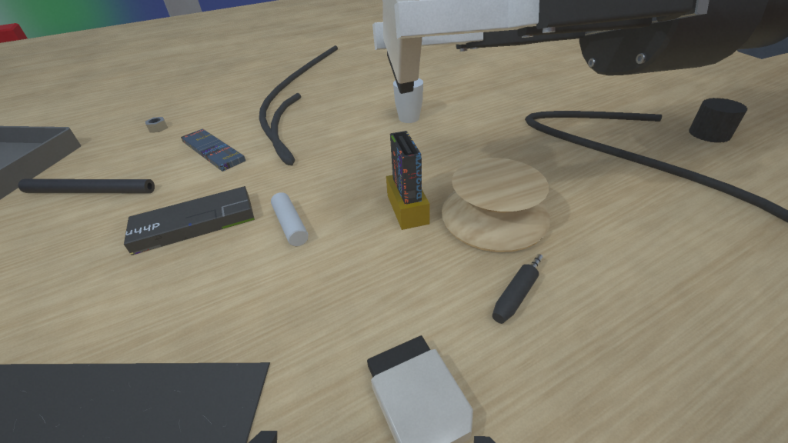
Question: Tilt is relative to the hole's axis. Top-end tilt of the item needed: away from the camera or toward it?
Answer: The top end needs tilting 27.8° away from the camera.
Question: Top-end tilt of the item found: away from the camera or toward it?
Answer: The top end is tilted 27.8° toward the camera.
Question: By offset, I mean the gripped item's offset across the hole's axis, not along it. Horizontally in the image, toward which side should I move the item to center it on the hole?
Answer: The right.
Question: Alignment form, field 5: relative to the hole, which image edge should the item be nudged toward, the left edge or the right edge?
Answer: Right edge
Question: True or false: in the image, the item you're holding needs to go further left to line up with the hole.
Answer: False
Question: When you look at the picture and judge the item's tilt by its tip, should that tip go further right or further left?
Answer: The tip should go further right.
